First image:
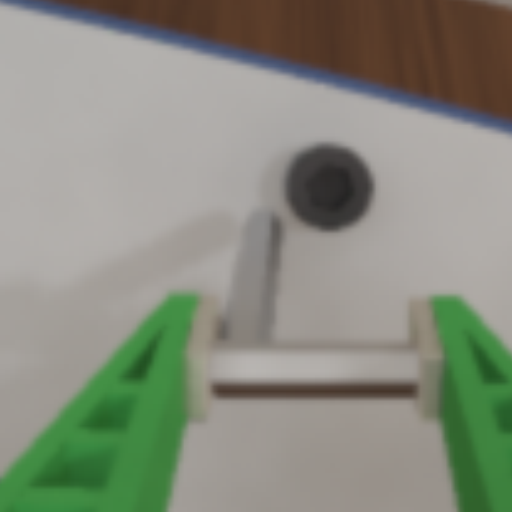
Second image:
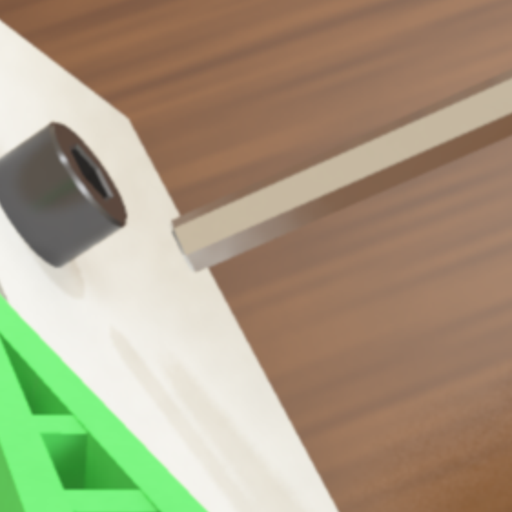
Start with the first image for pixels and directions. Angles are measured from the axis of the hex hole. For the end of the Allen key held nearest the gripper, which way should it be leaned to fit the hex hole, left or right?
right
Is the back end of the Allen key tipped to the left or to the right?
left
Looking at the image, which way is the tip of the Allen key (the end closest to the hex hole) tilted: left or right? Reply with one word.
right
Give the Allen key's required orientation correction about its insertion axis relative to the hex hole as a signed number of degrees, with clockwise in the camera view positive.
15°
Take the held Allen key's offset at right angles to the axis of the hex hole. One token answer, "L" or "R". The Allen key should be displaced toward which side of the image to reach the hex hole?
R
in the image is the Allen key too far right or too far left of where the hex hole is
too far left
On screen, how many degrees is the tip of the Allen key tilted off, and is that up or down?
11°, up
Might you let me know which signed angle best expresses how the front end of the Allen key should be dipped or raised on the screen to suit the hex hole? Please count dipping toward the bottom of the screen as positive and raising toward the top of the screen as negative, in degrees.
+11°
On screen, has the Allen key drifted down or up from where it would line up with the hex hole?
Down
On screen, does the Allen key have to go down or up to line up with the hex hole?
Up
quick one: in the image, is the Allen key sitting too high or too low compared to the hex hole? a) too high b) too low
b
